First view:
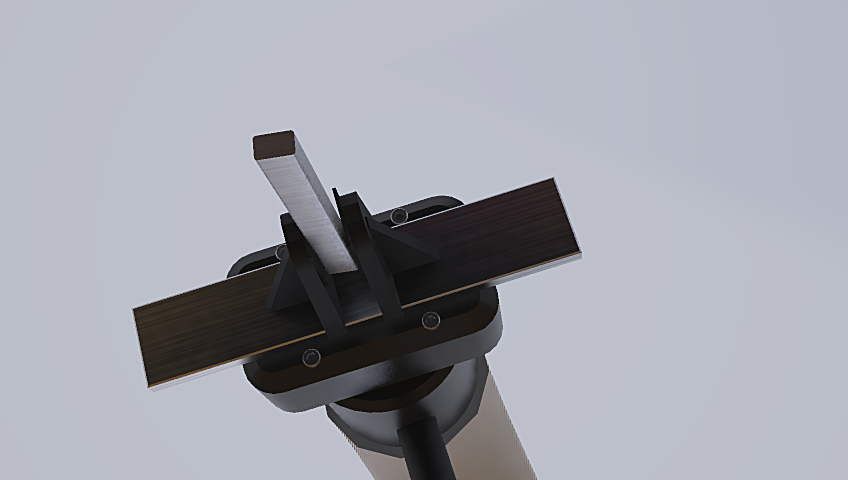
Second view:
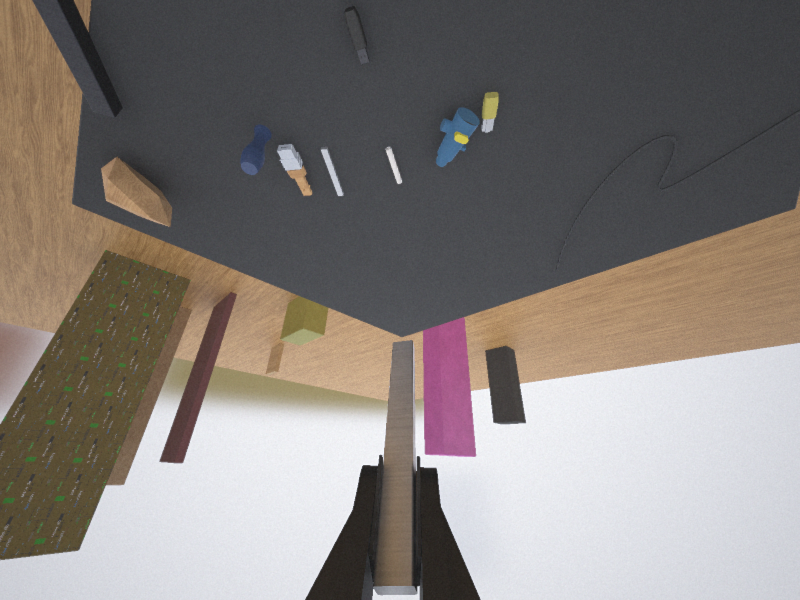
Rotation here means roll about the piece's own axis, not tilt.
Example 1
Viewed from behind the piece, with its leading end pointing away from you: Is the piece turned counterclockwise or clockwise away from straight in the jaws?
Counterclockwise
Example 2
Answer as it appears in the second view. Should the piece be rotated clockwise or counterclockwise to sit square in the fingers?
Clockwise
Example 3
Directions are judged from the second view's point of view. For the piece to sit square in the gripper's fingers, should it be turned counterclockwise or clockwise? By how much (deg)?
10° clockwise
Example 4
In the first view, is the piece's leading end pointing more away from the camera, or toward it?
Toward
